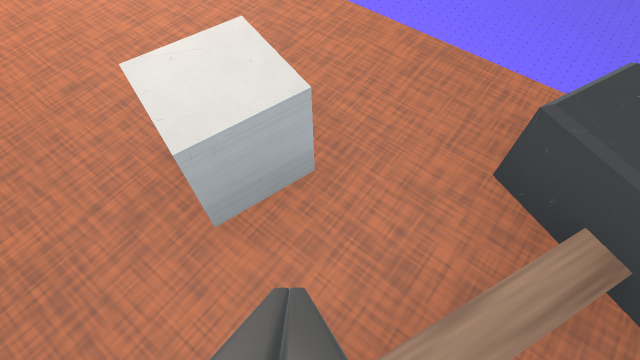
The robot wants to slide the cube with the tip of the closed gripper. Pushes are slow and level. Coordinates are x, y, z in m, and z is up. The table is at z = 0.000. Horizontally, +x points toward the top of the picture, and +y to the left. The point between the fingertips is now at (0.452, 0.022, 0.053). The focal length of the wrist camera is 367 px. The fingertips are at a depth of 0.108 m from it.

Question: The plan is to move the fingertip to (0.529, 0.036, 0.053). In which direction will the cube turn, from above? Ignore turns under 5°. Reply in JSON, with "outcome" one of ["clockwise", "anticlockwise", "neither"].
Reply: {"outcome": "anticlockwise"}
